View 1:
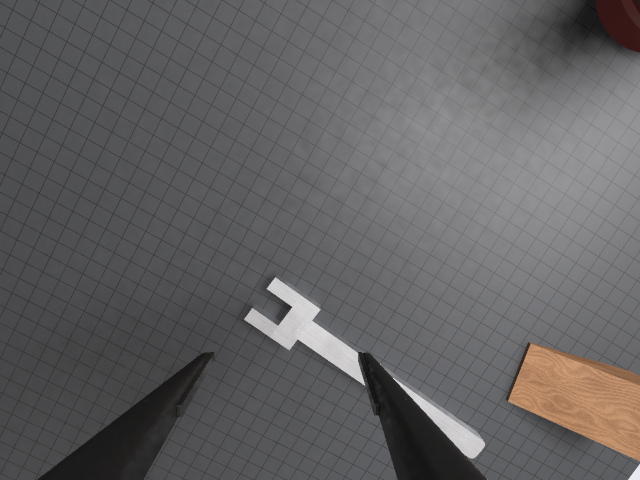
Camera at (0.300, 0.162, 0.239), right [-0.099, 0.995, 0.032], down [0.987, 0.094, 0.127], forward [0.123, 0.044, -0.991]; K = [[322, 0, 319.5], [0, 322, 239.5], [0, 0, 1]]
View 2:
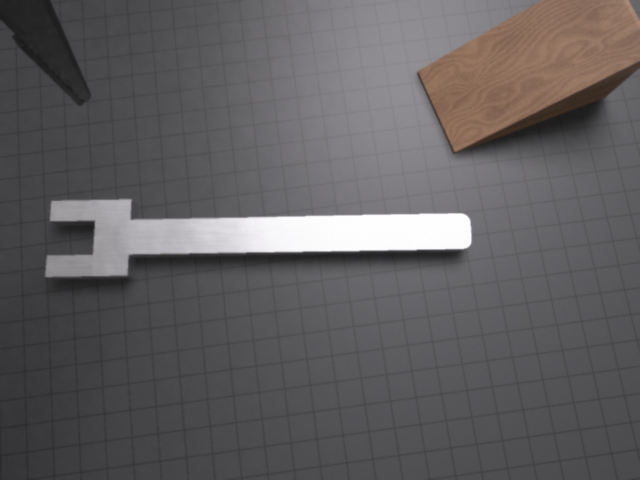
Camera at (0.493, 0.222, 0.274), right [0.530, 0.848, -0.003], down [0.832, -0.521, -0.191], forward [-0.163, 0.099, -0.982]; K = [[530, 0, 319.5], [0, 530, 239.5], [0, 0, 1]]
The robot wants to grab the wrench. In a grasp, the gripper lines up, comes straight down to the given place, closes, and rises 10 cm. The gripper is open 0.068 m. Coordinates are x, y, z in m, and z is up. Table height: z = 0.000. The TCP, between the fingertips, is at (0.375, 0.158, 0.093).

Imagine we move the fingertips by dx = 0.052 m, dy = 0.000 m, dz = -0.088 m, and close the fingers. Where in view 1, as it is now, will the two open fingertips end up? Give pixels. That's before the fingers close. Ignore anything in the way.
(244, 365) and (333, 364)

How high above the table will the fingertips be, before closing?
0.006 m

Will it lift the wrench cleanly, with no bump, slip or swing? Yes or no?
No
